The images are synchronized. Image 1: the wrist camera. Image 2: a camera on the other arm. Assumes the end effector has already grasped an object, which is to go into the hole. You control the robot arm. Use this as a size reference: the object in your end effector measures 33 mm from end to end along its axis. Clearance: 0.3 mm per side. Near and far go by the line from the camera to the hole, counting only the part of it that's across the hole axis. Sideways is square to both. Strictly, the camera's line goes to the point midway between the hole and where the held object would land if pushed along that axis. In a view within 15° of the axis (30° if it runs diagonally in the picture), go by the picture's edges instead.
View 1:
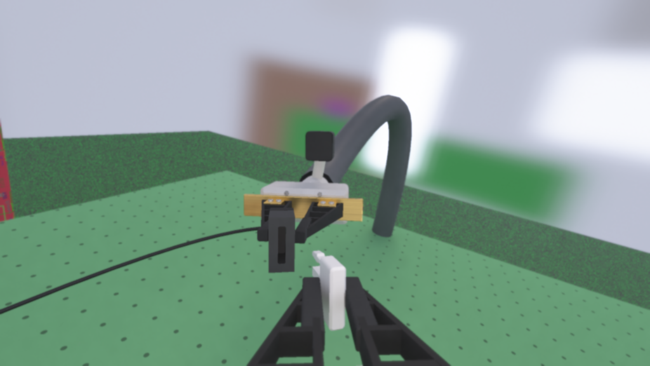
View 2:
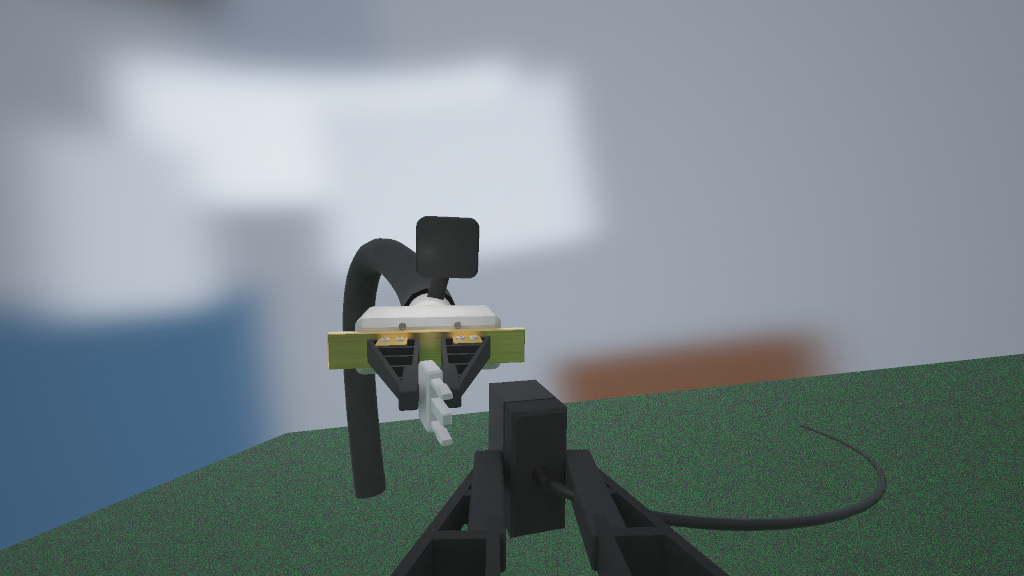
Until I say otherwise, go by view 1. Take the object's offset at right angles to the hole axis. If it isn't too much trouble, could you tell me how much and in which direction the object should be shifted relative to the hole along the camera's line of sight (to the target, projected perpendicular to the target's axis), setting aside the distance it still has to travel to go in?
7 mm toward the camera
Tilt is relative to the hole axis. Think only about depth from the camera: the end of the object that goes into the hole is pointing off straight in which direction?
Away from the camera
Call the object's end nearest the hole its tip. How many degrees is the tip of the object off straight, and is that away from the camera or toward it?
2.4°, away from the camera
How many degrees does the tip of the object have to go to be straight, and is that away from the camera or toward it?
2.4°, toward the camera
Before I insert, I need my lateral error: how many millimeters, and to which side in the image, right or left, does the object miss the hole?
17 mm, right
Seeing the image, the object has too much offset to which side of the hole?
The right
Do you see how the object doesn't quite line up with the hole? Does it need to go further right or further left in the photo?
It needs to go further left.
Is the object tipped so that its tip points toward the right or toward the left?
Its tip points toward the left.
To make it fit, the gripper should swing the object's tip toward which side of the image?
Right
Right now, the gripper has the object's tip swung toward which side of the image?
Left
